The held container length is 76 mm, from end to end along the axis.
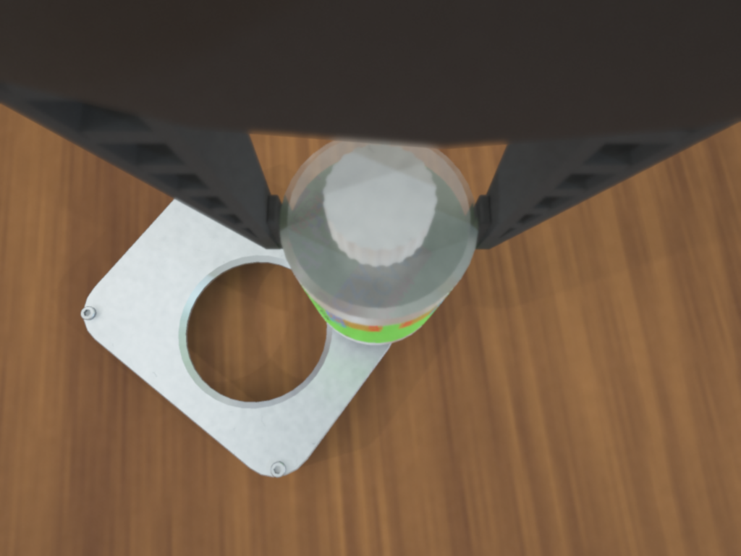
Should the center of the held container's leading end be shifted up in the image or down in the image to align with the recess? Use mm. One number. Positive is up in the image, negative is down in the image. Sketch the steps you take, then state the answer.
Leading end at [375, 282], recess at [255, 329]
Gap along the axis ≈ 8.1 mm
Pushed straight in, it lands at [375, 287]
Its miss has a component of 41.4 px up in the image
Scale that way ≈ 2.84 px/mm
Offset = 41.4 / 2.84 = 14.6 mm
Answer: -14.6

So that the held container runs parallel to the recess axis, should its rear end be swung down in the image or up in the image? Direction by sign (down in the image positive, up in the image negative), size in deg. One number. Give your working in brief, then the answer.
Leading end at [375, 282]
50 mm back along its center line: [377, 237]
If it were straight, that would be at [377, 233]
The difference has a component of 4.2 px down in the image
At about 4.03 px/mm, that's 4.2 / 4.03 = 1.0 mm
Its rear end leans asin(1.0 / 50) = 1° that way, so its leading end points up in the image
Answer: -1

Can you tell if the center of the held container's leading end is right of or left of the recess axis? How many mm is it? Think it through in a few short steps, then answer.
Leading end at [375, 282], recess at [255, 329]
Gap along the axis ≈ 8.1 mm
Pushed straight in, it lands at [375, 287]
Its miss has a component of 118.8 px right
Scale that way ≈ 2.88 px/mm
Offset = 118.8 / 2.88 = 41.2 mm
Answer: 41.2 mm right

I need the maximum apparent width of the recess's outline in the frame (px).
146

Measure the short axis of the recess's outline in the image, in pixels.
137

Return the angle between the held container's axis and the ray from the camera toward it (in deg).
12

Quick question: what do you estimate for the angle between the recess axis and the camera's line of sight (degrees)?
15

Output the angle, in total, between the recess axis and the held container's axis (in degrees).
1
